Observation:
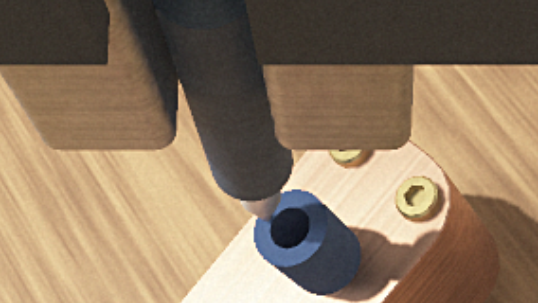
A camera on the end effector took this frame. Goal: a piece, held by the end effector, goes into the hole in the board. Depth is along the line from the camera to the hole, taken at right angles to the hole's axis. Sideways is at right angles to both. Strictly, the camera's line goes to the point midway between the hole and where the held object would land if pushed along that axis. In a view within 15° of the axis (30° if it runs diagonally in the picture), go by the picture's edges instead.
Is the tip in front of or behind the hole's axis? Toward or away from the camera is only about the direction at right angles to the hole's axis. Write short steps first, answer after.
Tip at (266, 219), hole at (290, 227)
Gap along the axis ≈ 0.3 mm
Pushed straight in, it lands at (267, 219)
Its miss has a component of 22.2 px away from the viewer
Scale that way ≈ 6.74 px/mm
Offset = 22.2 / 6.74 = 3.3 mm
So: Behind
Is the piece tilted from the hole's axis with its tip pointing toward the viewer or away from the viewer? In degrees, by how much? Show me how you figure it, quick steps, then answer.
Tip at (266, 219)
30 mm back along its center line: (236, 105)
If it were straight, that would be at (136, 108)
The difference has a component of 63.1 px toward the viewer
At about 7.82 px/mm, that's 63.1 / 7.82 = 8.1 mm
Its back end leans asin(8.1 / 30) = 16° that way, so its tip points away from the viewer
So: Away, 16°
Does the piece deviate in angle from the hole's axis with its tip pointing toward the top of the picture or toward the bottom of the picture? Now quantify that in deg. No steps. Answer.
Down, 13°
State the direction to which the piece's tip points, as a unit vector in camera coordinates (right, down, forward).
[0.00, 0.20, 0.98]
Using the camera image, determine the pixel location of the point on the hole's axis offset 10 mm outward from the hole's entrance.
(253, 196)
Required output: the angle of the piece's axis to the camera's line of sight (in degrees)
23°
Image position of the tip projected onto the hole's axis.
(289, 226)
